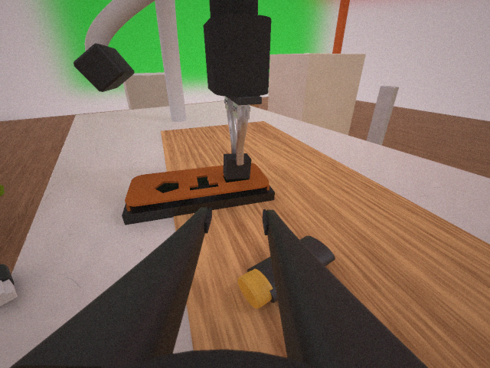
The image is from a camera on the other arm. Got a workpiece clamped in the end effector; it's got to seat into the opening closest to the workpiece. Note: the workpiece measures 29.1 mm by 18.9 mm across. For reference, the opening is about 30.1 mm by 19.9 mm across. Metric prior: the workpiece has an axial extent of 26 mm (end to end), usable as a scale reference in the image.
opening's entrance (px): [236, 177]
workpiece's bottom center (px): [236, 175]
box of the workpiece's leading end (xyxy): [223, 172, 249, 179]
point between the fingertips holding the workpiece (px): [237, 161]
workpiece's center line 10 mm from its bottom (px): [236, 168]
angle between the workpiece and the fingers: 4°
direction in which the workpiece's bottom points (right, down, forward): [-0.07, 0.88, 0.46]
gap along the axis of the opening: 2 mm
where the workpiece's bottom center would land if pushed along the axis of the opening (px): [236, 177]
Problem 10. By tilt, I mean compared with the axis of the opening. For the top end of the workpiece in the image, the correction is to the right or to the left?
left
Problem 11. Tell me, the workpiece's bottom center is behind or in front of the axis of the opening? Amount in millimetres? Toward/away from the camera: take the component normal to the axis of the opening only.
Can't tell exactly from this view: somewhere between 2 mm in front and 10 mm behind. I'd look again from closer, or from another side.
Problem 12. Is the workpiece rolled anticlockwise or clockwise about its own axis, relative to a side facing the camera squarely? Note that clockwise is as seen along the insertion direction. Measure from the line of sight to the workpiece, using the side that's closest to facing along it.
anticlockwise
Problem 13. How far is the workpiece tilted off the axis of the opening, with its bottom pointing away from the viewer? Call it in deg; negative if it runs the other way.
-1
